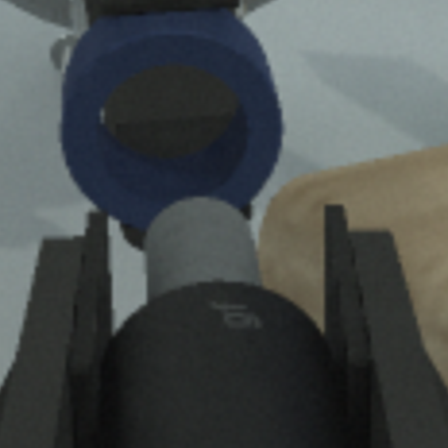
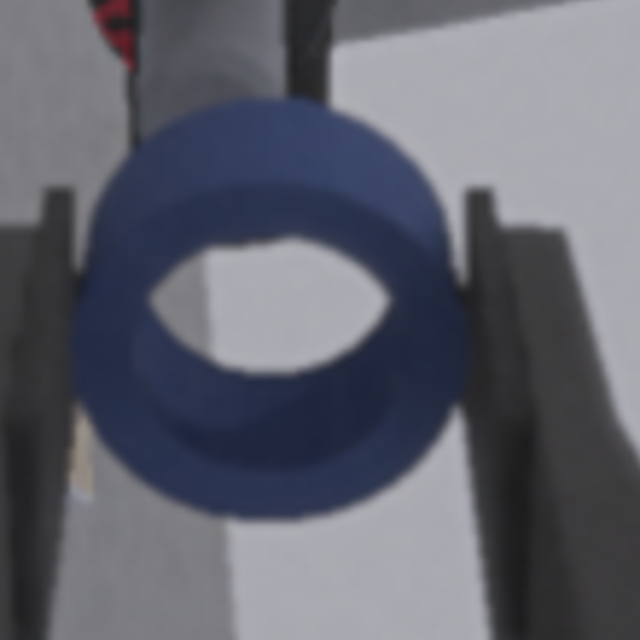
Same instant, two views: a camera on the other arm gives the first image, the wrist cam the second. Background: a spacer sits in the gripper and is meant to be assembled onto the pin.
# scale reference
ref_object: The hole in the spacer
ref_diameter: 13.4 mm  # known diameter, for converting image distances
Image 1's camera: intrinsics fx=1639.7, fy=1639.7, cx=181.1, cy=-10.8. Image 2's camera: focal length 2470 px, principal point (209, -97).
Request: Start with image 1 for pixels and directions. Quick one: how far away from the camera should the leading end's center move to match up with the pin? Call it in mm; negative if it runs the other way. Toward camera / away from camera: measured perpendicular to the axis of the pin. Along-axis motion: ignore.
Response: +3
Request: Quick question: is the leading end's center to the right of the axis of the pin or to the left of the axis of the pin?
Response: Left
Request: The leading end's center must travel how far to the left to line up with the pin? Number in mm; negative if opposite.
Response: -1
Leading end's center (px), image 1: (172, 134)
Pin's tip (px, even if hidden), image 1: (198, 239)
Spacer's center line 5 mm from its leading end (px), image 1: (169, 111)
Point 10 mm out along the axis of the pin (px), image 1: (191, 182)
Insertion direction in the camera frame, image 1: [0.05, 0.35, -0.93]
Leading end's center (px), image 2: (268, 261)
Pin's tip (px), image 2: (211, 125)
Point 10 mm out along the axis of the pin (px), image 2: (210, 209)
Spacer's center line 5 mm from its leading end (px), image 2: (269, 311)
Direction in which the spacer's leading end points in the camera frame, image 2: [0.02, -0.37, 0.93]
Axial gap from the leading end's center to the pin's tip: 13 mm
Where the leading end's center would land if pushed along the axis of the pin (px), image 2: (264, 144)
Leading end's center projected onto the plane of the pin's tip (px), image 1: (180, 207)
